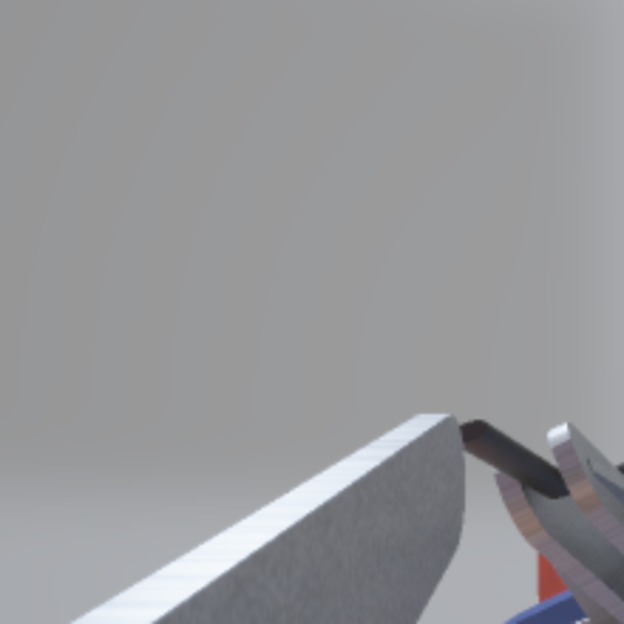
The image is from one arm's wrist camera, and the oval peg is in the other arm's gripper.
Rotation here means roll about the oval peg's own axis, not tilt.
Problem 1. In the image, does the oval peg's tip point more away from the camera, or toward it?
toward
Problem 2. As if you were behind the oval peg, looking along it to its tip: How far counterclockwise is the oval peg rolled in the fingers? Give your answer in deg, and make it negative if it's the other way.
10
